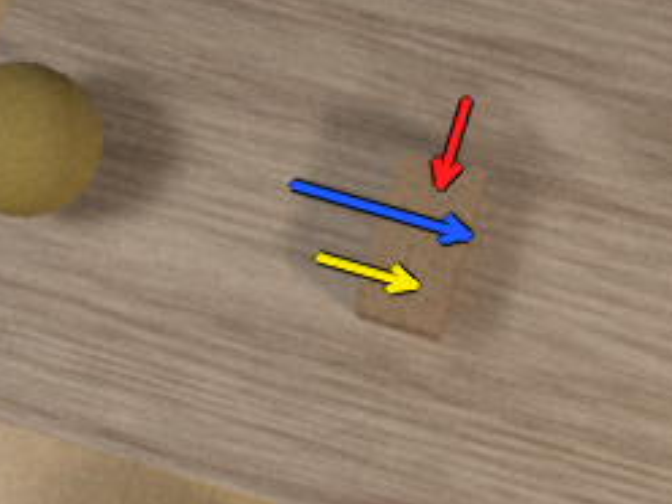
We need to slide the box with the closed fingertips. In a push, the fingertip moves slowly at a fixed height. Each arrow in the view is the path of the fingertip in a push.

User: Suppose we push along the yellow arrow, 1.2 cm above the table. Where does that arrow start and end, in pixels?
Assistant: From [320, 257] to [413, 284]

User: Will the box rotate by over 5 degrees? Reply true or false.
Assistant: true
